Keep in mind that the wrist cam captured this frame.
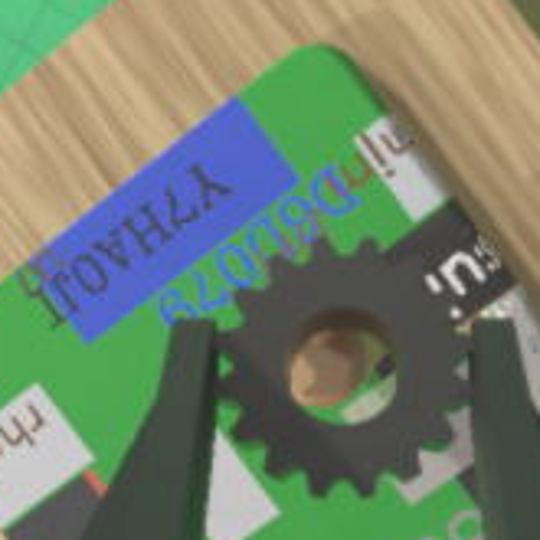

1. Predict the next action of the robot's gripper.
Swing the held part's back end 10° to the left and 18° toward the bottom of the picture, pivoting on its leading end. Move the held part 4.7 mm to the left and 1.3 mm toward the top of the picture. Then push it straight on.
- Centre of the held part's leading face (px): [343, 380]
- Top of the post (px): [315, 360]
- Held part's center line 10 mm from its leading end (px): [343, 373]
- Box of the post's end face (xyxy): [279, 323, 352, 396]
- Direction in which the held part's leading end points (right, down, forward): [0.00, 0.12, 0.99]
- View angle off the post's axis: 17°
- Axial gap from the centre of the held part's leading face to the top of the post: 5.4 mm
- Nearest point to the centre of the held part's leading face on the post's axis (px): [306, 369]
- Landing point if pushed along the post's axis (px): [351, 371]
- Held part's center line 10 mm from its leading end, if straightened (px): [328, 399]
